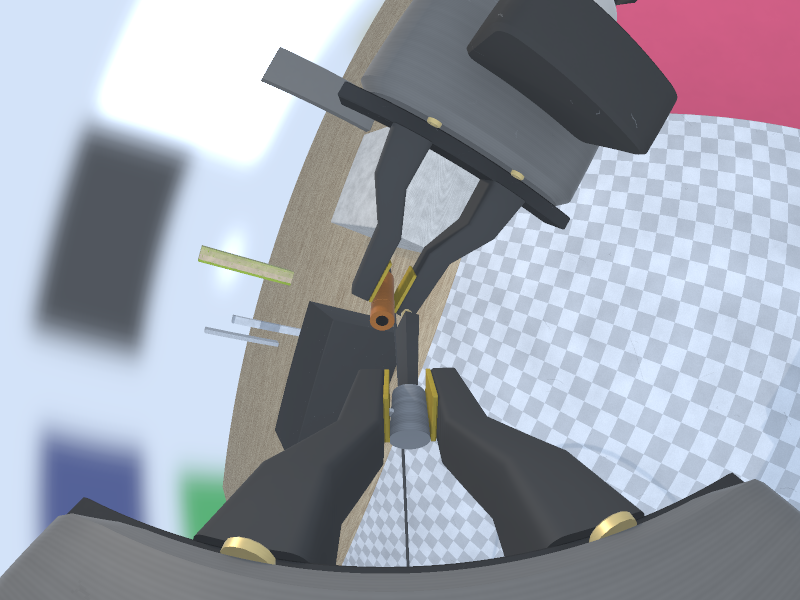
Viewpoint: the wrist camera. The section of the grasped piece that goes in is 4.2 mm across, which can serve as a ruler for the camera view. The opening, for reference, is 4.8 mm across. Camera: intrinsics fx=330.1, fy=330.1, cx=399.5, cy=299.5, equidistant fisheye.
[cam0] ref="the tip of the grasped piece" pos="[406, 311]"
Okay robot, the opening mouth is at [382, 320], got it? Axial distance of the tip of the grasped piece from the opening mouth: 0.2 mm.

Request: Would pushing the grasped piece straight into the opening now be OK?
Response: Not yet. Swing the grasped piece's tail end 3° toward the camera, pivoting on its tip. Move the grasped piece 9.0 mm left and 4.4 mm away from the camera. Then push it straight in.
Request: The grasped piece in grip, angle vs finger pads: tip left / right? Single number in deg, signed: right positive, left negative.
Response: 1
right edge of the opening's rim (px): [388, 320]
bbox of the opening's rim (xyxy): [375, 315, 388, 325]
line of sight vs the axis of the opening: 38°
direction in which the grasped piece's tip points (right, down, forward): [0.00, -0.60, 0.80]
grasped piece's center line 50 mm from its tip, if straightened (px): [414, 429]
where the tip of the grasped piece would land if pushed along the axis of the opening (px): [406, 310]
